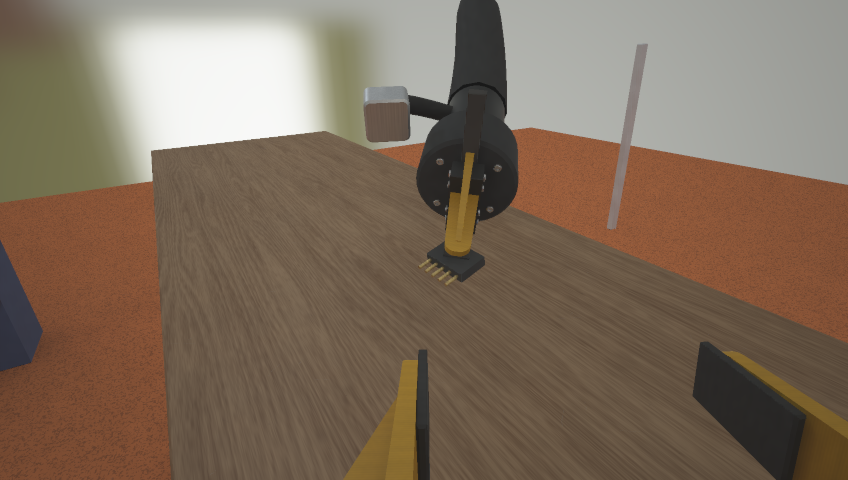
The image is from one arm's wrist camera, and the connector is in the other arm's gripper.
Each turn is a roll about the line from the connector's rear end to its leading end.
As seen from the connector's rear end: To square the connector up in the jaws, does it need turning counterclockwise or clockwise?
counterclockwise
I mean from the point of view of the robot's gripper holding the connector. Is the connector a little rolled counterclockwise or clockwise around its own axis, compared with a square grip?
clockwise
